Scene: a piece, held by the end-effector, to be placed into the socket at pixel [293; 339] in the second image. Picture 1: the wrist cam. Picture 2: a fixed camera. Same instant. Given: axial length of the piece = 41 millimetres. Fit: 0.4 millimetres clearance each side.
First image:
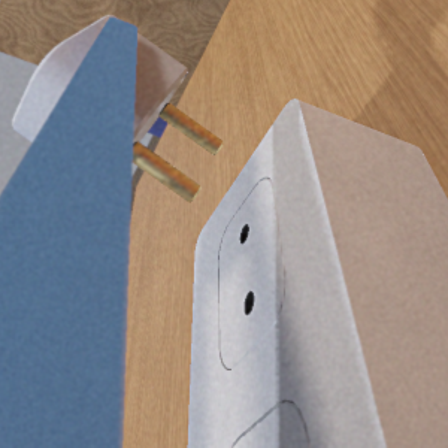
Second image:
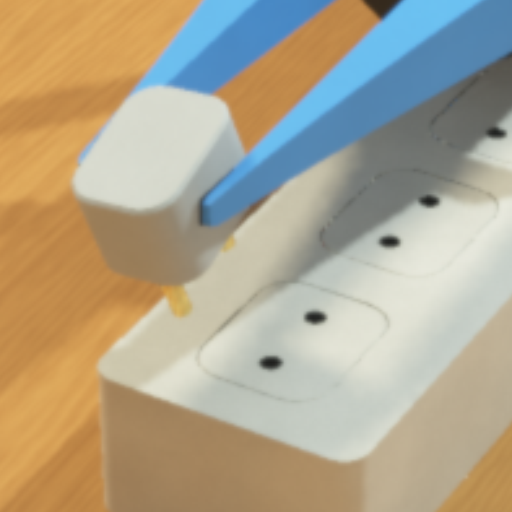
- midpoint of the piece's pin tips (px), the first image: (208, 170)
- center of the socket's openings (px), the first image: (246, 266)
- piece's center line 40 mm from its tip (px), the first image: (68, 70)
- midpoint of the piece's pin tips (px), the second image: (204, 278)
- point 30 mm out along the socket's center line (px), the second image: (292, 224)
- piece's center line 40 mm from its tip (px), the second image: (150, 150)
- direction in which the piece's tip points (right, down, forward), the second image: [0.25, 0.64, 0.72]
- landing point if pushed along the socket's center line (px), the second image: (206, 343)
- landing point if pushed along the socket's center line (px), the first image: (273, 192)
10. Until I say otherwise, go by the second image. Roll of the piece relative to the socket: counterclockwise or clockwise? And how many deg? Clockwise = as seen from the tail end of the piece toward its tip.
0.0°
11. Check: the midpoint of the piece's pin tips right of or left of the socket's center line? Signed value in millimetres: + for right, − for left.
-18.7
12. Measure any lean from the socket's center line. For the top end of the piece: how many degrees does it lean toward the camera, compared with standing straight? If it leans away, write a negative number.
+12.6°
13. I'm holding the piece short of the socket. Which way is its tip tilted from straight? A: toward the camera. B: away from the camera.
B
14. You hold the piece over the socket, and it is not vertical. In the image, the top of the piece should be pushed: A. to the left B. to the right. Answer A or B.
B
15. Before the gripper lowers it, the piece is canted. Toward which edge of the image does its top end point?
Left
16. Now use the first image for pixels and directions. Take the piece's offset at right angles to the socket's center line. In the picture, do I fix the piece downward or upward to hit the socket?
Fix it downward in the picture.
